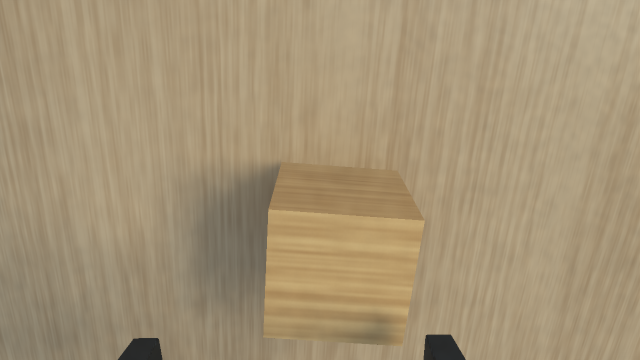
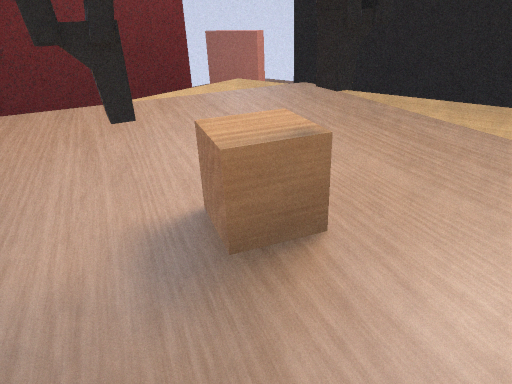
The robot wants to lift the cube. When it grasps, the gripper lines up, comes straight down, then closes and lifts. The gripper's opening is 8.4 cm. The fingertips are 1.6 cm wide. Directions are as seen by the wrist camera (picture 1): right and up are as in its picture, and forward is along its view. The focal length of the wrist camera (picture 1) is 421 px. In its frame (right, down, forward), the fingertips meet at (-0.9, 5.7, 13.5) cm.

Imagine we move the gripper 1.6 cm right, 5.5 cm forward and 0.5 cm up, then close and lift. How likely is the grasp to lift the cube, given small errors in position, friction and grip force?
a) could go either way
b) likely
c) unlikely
a
